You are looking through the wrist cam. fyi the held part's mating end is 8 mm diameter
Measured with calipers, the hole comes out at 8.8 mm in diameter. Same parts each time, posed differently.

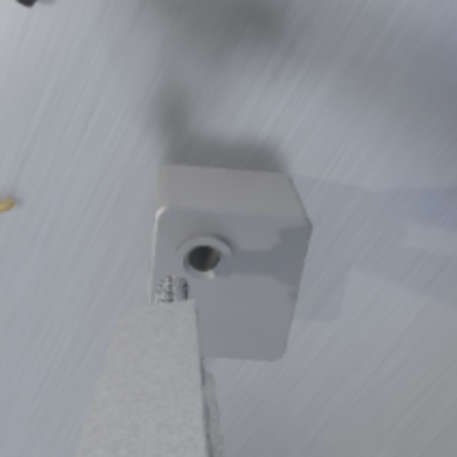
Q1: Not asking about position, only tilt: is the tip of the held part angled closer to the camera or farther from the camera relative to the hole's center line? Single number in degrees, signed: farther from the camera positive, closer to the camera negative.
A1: 11
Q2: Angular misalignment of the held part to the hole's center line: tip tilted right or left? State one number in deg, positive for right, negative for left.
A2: 6

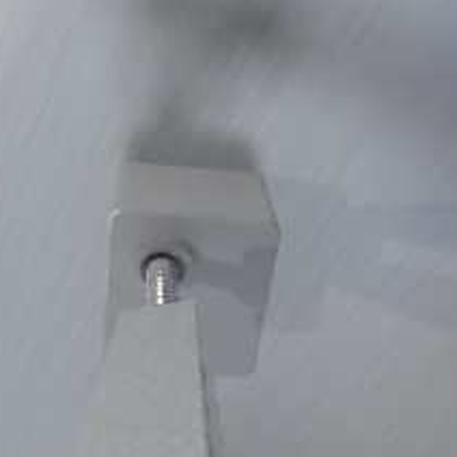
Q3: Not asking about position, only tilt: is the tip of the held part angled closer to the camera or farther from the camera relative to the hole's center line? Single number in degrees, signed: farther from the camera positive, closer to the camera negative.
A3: 0
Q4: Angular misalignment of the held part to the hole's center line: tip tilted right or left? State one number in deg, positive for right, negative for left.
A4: 0
